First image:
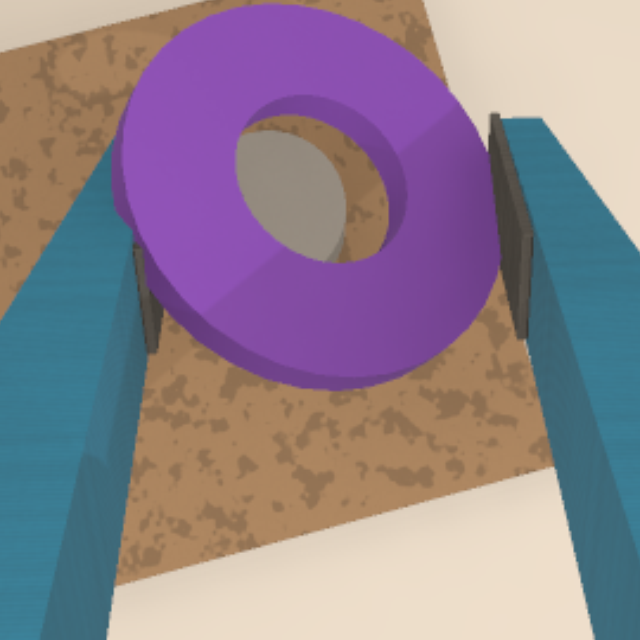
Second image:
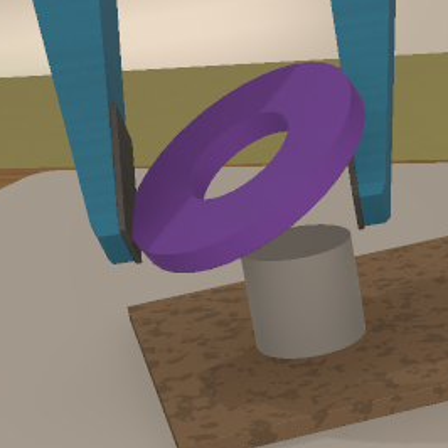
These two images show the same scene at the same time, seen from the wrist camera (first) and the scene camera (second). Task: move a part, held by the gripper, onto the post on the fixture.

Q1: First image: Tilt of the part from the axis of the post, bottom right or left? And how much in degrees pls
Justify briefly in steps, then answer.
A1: Bottom at (307, 194)
10 mm back along its center line: (336, 160)
If it were straight, that would be at (305, 182)
The difference has a component of 31.8 px right
At about 7.9 px/mm, that's 31.8 / 7.9 = 4.0 mm
Its upper end leans asin(4.0 / 10) = 24° that way, so its bottom points left
Final answer: Left, 24°

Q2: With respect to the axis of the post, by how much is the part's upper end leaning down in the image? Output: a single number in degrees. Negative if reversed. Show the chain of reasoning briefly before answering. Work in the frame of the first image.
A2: Bottom at (307, 194)
10 mm back along its center line: (336, 160)
If it were straight, that would be at (305, 182)
The difference has a component of 23.2 px up in the image
At about 7.8 px/mm, that's 23.2 / 7.8 = 3.0 mm
Its upper end leans asin(3.0 / 10) = 17° that way, so its bottom points down in the image
Final answer: -17

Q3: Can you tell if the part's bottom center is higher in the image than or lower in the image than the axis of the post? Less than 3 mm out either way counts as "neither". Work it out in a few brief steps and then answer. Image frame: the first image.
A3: Bottom at (307, 194), post at (267, 207)
Gap along the axis ≈ 15.2 mm
Pushed straight on, it lands at (309, 210)
Its miss has a component of 3.3 px down in the image
Scale that way ≈ 6.81 px/mm
Offset = 3.3 / 6.81 = 0.5 mm
Final answer: neither
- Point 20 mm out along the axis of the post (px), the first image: (258, 185)
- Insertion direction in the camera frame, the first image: [0.02, 0.24, 0.97]
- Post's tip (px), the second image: (295, 242)
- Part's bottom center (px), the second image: (252, 174)
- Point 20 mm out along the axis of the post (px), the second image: (279, 147)
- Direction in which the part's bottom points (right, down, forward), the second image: [0.53, 0.66, 0.53]
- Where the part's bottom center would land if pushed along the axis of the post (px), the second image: (265, 245)

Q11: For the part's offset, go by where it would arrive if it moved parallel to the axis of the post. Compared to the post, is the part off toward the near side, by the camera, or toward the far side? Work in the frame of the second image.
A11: Toward the far side, 1.1 mm.

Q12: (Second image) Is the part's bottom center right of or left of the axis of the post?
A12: Left
